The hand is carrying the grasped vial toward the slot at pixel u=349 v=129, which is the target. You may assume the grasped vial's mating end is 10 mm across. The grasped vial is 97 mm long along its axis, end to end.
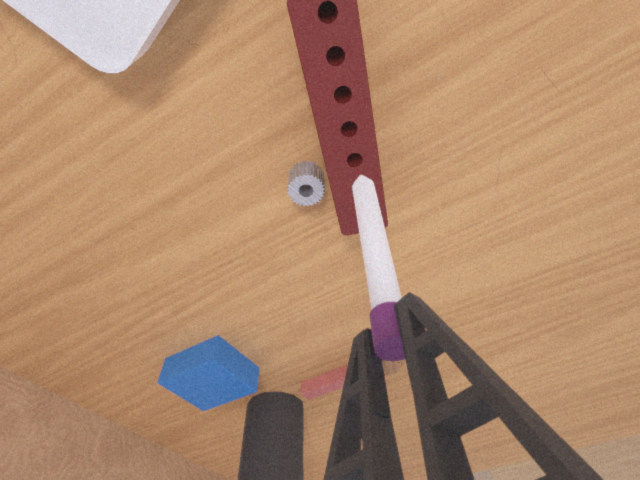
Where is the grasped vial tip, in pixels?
(361,177)

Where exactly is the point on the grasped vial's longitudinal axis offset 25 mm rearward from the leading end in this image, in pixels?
(367,206)

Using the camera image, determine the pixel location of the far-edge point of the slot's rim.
(350,137)

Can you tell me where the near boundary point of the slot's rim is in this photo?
(347,121)

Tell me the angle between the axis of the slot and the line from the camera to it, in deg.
24

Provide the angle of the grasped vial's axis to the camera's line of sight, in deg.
31

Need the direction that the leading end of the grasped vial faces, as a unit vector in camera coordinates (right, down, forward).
[-0.02, -0.63, 0.78]

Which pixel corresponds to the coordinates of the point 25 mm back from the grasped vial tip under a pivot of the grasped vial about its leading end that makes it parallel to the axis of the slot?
(367,207)

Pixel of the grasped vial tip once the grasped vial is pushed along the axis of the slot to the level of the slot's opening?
(349,116)

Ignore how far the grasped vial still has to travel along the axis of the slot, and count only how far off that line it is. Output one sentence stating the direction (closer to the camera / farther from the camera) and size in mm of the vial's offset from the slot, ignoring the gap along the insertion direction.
The vial is 8.1 mm closer to the camera.

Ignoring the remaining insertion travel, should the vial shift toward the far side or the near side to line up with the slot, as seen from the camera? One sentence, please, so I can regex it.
It should shift toward the far side.

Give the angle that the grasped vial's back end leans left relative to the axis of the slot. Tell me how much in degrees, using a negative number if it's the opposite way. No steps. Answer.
0

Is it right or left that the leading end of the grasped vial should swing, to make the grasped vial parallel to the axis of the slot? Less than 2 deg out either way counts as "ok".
ok
